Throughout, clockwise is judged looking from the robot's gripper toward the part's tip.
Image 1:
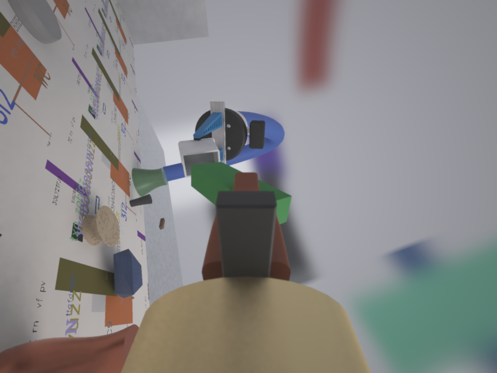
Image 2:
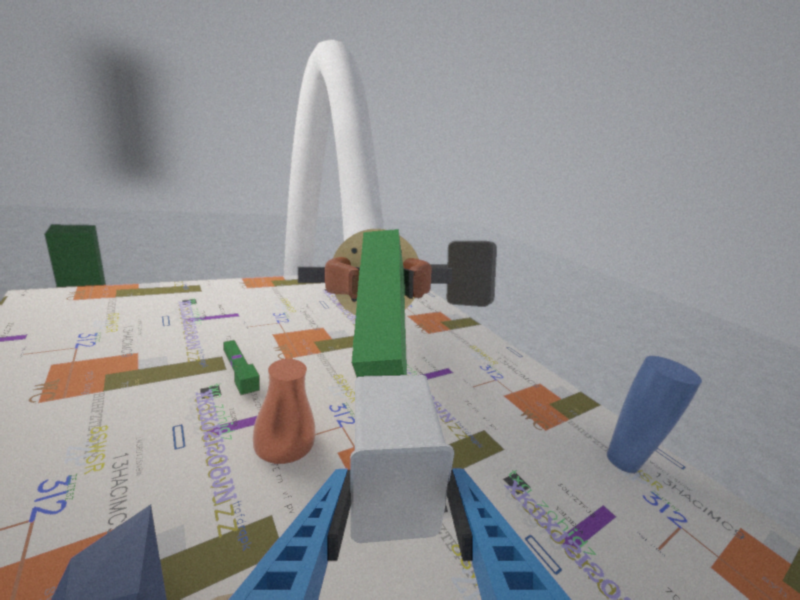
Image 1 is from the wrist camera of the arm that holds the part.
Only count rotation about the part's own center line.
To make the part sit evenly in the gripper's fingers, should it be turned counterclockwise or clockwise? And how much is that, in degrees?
counterclockwise, 11°
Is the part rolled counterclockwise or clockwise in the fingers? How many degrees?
clockwise, 11°
